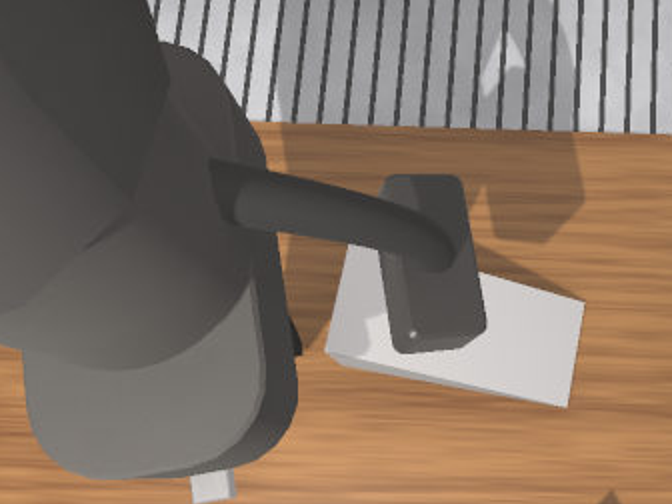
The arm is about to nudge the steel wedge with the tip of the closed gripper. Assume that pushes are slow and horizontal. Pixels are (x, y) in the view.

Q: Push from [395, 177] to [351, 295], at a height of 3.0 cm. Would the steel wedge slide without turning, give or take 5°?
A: No.
